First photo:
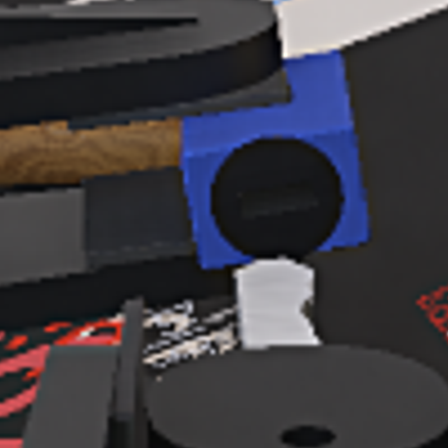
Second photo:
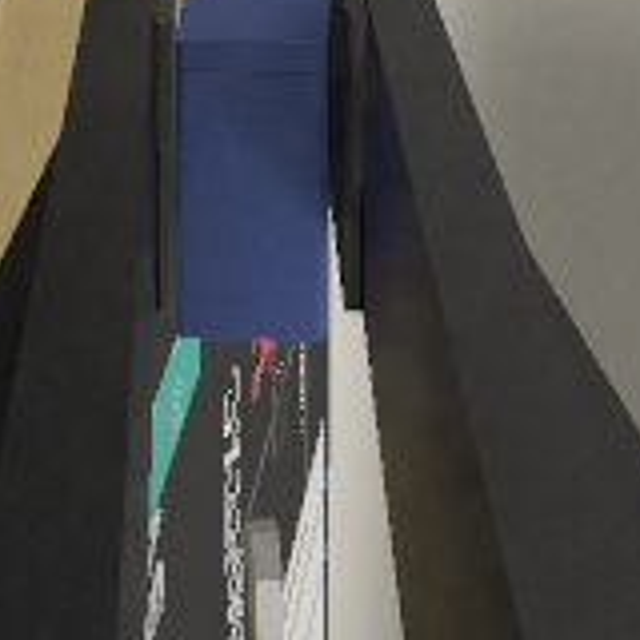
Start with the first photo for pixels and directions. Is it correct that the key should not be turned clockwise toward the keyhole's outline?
Yes

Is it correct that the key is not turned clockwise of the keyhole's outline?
No

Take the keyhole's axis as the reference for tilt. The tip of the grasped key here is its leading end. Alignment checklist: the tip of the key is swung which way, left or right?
left

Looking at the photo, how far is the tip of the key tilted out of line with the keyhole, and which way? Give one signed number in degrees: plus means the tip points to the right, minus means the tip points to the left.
-2°

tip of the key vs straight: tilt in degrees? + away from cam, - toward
+2°

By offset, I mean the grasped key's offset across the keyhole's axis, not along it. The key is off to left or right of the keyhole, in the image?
Left

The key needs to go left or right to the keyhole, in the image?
Right

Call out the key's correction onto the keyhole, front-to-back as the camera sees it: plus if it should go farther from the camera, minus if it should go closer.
+0.9 mm
